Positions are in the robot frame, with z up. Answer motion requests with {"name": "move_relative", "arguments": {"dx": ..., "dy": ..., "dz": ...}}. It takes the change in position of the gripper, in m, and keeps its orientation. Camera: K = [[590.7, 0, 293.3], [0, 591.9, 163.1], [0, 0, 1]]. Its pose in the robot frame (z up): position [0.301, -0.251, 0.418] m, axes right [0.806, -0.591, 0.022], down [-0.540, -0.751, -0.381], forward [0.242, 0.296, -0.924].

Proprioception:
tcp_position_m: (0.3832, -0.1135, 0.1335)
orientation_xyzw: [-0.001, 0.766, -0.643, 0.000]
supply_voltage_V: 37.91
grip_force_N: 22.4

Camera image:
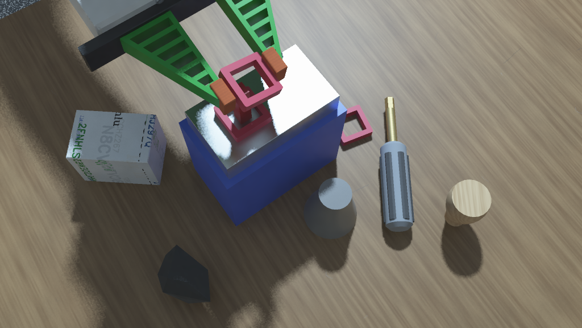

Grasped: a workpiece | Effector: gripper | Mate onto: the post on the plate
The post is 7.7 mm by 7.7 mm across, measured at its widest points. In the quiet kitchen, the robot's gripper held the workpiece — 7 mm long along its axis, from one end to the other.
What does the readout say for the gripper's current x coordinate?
0.3832 m
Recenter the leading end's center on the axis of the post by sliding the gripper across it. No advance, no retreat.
{"name": "move_relative", "arguments": {"dx": -0.0046, "dy": 0.0032, "dz": 0.0000}}
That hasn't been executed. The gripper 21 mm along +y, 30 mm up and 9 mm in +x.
{"name": "move_relative", "arguments": {"dx": 0.0090, "dy": 0.0210, "dz": 0.0300}}
